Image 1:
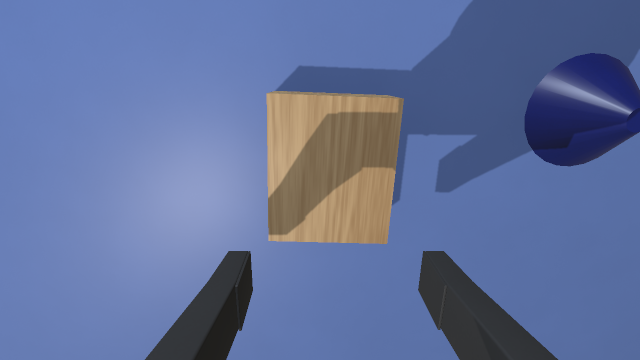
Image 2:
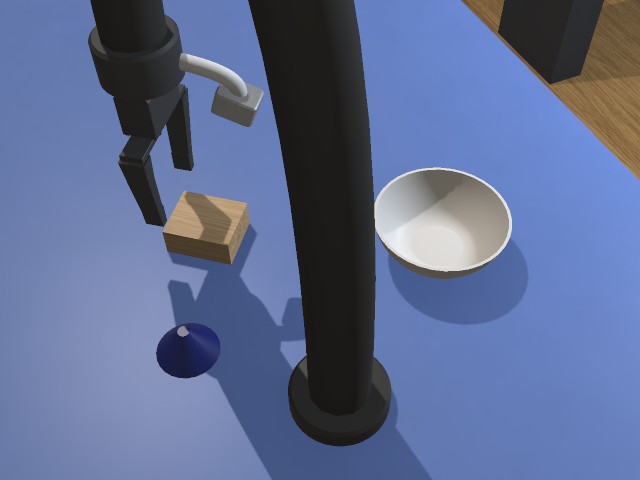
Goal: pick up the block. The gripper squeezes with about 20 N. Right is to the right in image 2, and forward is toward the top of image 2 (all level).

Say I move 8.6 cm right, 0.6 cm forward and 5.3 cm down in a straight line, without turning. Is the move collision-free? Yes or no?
No
